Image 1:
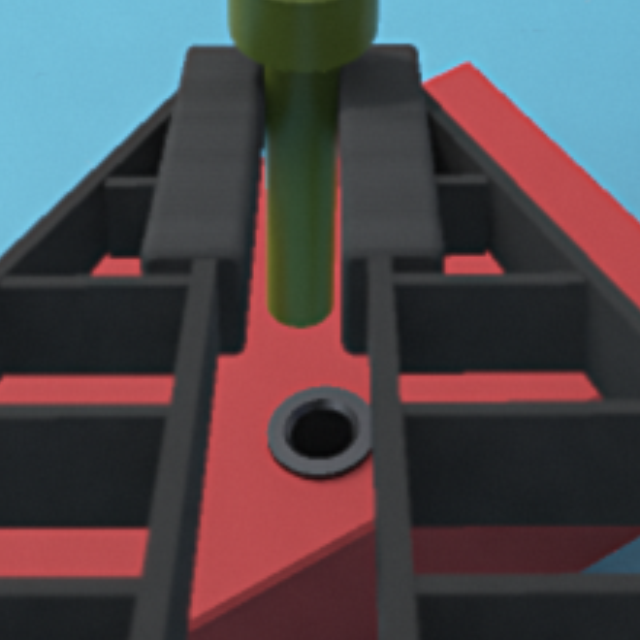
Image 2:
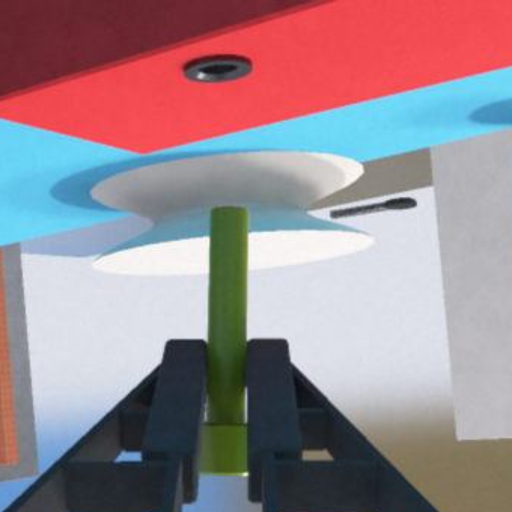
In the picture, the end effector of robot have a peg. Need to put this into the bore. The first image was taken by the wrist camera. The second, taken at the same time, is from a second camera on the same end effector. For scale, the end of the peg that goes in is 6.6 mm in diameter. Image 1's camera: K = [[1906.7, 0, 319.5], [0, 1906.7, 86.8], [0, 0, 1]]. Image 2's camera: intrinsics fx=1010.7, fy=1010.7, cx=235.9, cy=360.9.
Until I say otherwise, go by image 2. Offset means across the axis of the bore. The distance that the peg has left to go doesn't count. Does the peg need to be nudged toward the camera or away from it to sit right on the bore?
Away from it

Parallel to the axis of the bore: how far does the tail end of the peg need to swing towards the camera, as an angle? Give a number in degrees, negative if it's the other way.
0
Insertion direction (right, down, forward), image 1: [0.09, 0.74, 0.66]
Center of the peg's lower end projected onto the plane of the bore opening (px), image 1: (322, 459)
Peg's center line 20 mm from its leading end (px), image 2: (227, 330)
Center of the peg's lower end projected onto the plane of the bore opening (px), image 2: (216, 65)
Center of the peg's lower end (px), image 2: (229, 209)
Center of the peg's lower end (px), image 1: (300, 304)
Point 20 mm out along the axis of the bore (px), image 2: (228, 188)
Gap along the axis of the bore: 24 mm
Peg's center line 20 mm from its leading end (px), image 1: (301, 155)

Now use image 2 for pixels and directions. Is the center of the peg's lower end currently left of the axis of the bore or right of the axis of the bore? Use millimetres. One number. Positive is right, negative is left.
0
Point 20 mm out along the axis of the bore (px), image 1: (303, 303)
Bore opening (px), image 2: (218, 72)
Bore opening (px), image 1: (321, 429)

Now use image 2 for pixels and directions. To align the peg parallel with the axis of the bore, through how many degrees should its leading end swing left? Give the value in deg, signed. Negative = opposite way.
6

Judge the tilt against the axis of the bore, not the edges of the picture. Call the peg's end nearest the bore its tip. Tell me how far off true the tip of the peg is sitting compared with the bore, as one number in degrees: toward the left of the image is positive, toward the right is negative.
-6°

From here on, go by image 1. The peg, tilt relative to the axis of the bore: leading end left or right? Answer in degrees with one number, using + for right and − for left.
-6

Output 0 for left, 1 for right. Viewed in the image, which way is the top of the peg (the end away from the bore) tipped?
1
